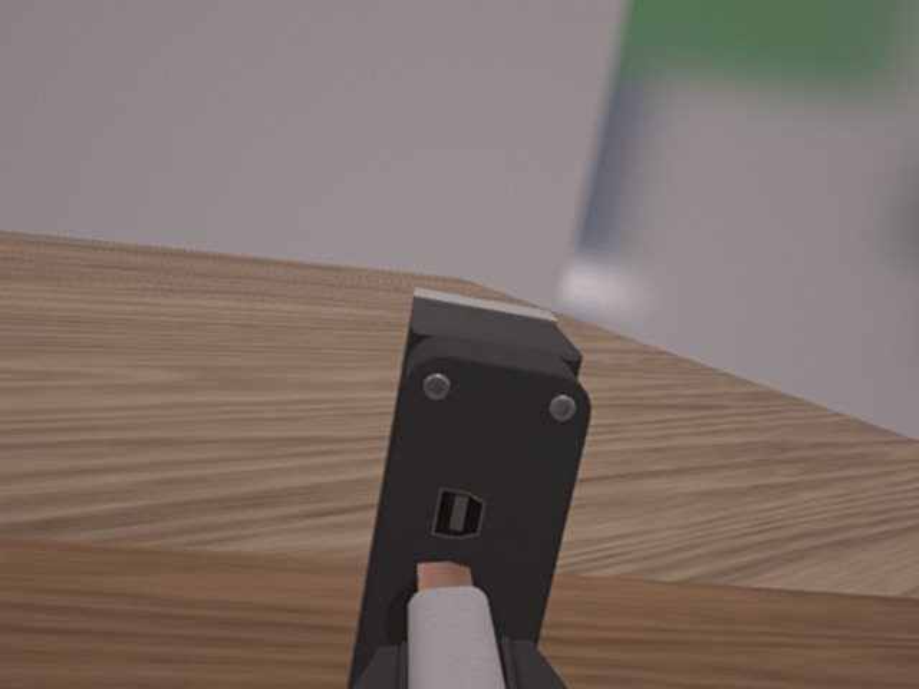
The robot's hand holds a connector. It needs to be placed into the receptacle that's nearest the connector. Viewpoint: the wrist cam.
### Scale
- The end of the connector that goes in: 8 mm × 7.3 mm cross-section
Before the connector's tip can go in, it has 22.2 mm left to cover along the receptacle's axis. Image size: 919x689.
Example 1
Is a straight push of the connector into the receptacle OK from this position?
Not yet. Tilt the connector's back end 2° left, pivoting on its tip. Twist it 12° clockwise, as seen from its back end. Move the connector 2.8 mm right. Then slide it straight in.
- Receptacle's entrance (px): [459, 515]
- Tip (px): [444, 587]
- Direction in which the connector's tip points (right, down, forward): [-0.07, -0.18, 0.98]
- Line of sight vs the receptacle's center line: 26°
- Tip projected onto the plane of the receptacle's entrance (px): [443, 517]
